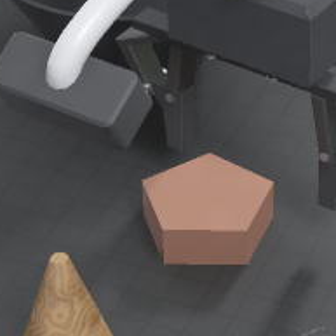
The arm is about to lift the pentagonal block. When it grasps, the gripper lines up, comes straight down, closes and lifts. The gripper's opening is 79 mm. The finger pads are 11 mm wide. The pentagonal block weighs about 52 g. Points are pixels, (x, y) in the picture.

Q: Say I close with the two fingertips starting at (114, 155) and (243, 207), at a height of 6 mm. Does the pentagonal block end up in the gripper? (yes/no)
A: no
